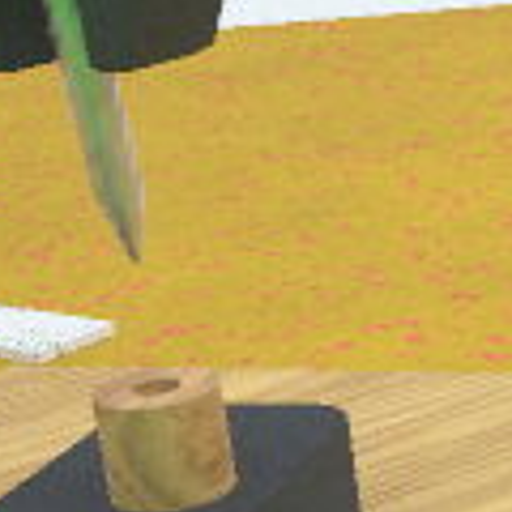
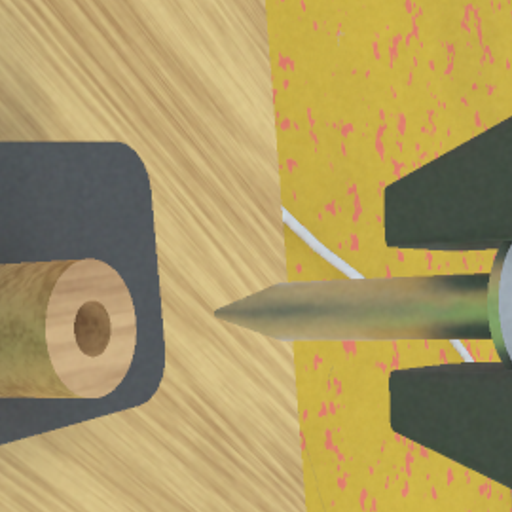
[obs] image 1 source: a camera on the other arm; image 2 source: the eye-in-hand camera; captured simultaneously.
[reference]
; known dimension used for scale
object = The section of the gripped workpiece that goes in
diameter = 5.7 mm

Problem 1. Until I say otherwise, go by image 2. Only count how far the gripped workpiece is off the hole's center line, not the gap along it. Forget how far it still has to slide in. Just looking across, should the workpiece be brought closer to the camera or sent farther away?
closer
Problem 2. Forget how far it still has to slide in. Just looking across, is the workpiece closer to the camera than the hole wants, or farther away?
farther away
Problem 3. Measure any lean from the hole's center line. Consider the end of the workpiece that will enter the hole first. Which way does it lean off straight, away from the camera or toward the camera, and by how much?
Away from the camera, 6.8°
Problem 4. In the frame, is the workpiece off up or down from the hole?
up
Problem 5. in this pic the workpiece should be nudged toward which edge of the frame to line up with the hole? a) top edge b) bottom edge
b
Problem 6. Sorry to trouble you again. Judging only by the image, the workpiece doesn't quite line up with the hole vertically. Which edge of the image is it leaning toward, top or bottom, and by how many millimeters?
Top, 1.2 mm
